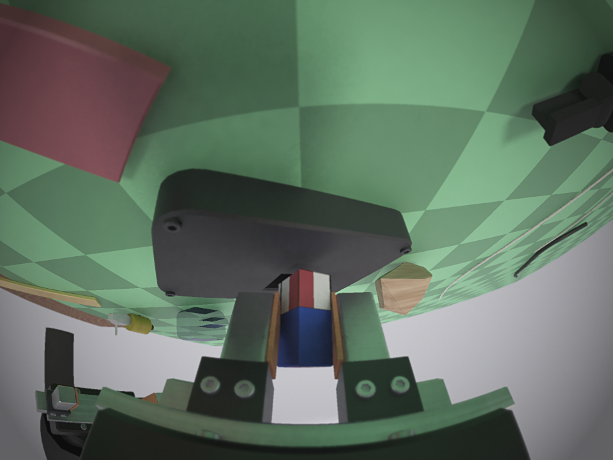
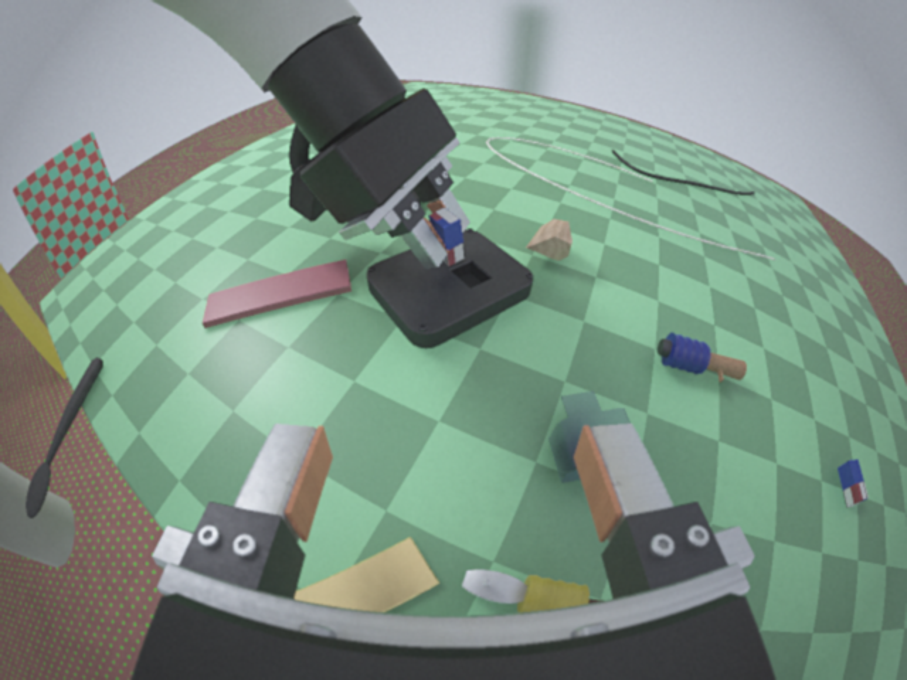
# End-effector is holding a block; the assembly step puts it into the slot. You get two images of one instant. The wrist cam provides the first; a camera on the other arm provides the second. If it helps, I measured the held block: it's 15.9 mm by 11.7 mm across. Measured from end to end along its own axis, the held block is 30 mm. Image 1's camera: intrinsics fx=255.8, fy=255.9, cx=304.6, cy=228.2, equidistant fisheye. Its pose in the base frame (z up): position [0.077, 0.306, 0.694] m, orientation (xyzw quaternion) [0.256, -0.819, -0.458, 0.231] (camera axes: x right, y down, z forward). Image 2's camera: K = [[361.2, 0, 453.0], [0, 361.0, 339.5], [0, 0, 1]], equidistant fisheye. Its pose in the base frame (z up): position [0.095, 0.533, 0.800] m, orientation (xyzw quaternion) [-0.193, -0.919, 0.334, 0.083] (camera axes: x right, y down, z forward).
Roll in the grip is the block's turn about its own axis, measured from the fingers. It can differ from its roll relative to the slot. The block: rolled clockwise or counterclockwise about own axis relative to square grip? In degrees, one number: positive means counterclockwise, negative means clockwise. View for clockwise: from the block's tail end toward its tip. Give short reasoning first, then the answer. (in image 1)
Across its tip, its midline runs from (290,276) to (316,281)
Square in the fingers, that would run from (288,278) to (319,278)
So it's rolled about 29° clockwise
So: -29
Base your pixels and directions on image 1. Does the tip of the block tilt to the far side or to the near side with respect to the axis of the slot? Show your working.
If it were straight, the block would be seen about 73° from end-on
It's seen about 69° from end-on
Its tail end leans 73 - 69 = 4° to the near side, so its tip points to the far side
So: far side
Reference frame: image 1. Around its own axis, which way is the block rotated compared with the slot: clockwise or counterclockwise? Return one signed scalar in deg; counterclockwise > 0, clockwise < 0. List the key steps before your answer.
Across its tip, its midline runs from (290,276) to (316,281)
Matched to the slot, that would run from (289,276) to (316,281)
So it's rolled about 1° clockwise
So: -1
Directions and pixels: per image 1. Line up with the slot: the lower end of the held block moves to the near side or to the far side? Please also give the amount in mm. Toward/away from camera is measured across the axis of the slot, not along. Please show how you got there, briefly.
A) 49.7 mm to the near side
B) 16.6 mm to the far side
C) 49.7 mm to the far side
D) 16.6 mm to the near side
Image 1: tip at (303,278), slot at (290,283)
Image 2: tip at (449,255), slot at (470,273)
Let g be the gap along the axis, d the offset away from image 1's camera, and s the offset to the right in image 1
s ≈ 5.2 mm
In image 1 it looks -1.0 mm out along the axis: 0.96 g + 0.29 d - 0.01 s = -1.0
In image 2 it looks -13.6 mm across the axis (right is positive): 0.93 d + 0.36 s = -13.6
Solving: g = 4.0 mm, d = -16.6 mm
So: B
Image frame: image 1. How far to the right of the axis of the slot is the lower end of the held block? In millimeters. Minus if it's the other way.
5.2
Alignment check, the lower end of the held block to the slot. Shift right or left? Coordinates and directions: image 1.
left
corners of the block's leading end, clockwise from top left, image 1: (281,282), (300,268), (328,274), (306,287)
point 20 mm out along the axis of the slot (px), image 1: (297,331)
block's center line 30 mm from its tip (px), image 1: (303,367)
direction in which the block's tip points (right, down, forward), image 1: [0.00, -0.85, 0.53]
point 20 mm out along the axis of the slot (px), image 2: (472,246)
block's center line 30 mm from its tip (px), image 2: (444,216)
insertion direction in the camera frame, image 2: [-0.02, 0.65, 0.76]
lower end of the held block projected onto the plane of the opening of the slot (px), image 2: (449,261)
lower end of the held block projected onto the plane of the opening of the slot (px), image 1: (302,268)
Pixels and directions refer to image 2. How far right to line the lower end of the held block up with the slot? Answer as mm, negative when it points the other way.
13.2
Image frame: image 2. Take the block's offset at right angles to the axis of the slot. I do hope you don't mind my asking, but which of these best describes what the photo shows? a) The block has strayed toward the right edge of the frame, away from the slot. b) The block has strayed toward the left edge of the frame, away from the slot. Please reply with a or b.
b
